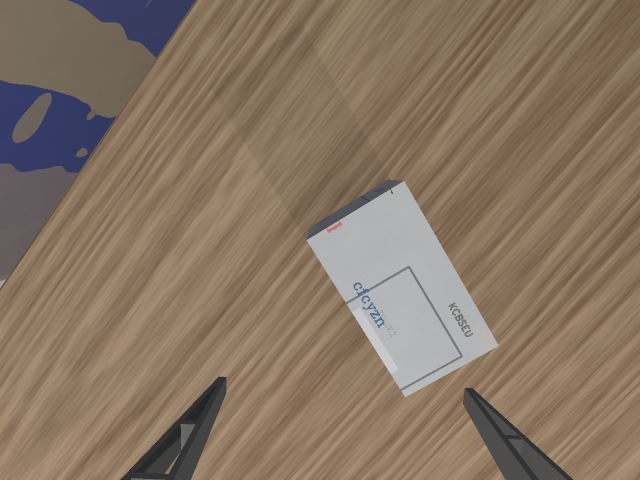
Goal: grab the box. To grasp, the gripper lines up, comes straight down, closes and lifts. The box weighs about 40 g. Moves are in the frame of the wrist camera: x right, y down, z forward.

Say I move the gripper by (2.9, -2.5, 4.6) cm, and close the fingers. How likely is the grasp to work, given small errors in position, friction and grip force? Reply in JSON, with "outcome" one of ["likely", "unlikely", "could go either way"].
{"outcome": "could go either way"}

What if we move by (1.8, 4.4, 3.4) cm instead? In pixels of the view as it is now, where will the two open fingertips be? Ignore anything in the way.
(290, 465) and (476, 473)

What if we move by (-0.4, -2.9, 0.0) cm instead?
(213, 292) and (450, 303)

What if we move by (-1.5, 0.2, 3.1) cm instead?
(206, 361) and (396, 370)

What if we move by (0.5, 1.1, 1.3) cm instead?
(249, 402) and (464, 411)

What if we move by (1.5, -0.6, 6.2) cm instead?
(290, 323) and (448, 331)
